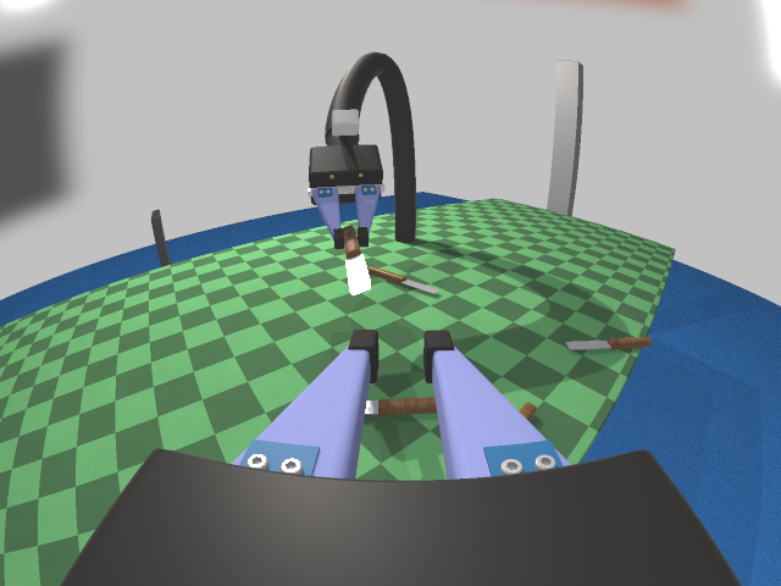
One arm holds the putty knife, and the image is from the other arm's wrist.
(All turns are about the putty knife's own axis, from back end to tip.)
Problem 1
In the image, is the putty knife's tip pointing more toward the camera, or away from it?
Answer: toward

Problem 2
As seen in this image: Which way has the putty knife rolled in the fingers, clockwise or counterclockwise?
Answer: counterclockwise
